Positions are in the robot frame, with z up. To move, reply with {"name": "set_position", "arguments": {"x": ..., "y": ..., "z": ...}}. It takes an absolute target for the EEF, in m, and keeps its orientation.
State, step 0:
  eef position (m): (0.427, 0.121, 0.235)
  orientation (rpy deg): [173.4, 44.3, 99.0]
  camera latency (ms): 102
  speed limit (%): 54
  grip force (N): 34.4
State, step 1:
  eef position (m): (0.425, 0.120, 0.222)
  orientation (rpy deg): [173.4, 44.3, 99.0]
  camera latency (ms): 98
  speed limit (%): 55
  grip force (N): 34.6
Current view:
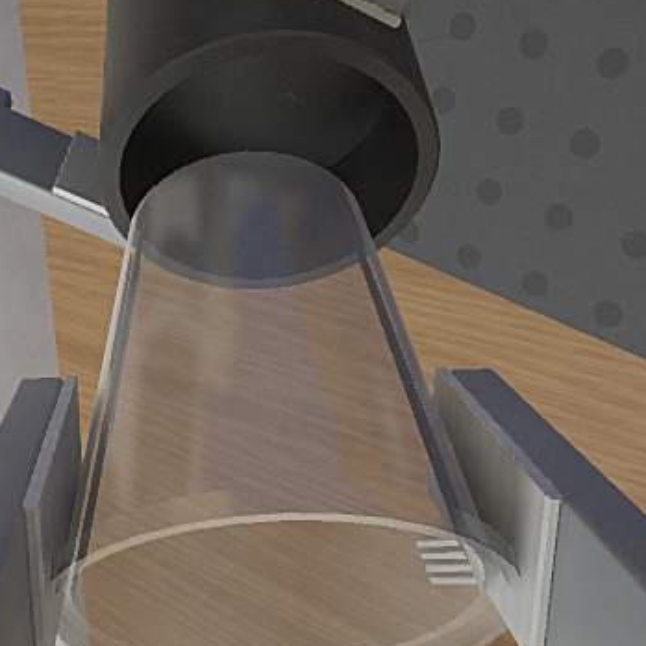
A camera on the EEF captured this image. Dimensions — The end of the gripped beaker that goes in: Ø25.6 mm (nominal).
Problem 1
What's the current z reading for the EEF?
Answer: 0.222
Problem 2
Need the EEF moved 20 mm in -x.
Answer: {"name": "set_position", "arguments": {"x": 0.405, "y": 0.120, "z": 0.222}}
